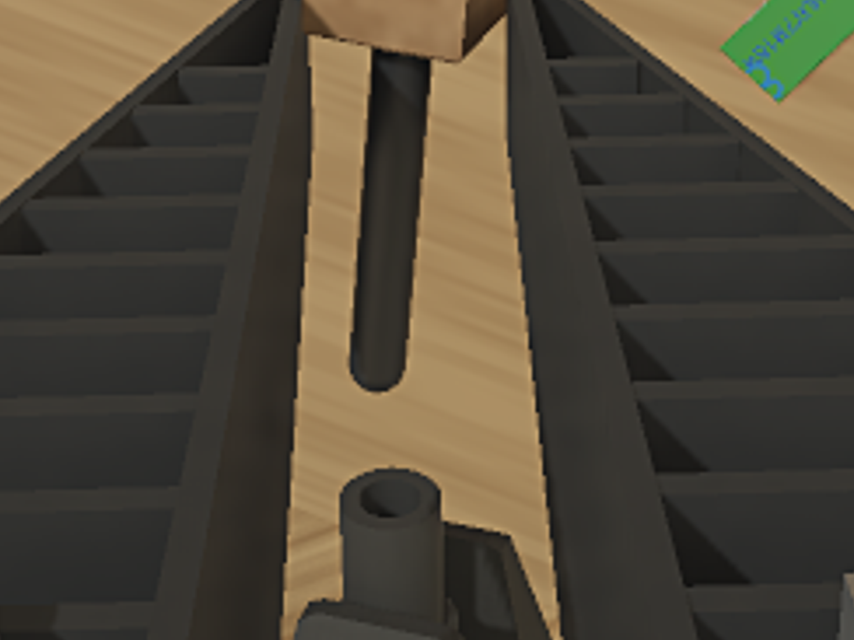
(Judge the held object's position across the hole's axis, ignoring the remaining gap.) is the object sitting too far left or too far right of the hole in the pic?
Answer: too far left
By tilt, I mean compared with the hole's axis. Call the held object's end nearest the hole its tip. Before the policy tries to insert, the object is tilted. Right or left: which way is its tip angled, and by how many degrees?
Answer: Left, 6 degrees
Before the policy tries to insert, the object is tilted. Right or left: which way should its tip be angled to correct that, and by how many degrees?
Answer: Right, 6 degrees
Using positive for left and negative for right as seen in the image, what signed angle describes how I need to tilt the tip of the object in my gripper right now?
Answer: -6°
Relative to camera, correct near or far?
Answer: Near
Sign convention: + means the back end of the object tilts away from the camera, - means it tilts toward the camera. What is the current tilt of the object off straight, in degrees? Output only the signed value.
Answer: +2
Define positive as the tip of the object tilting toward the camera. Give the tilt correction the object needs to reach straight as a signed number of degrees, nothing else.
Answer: -2
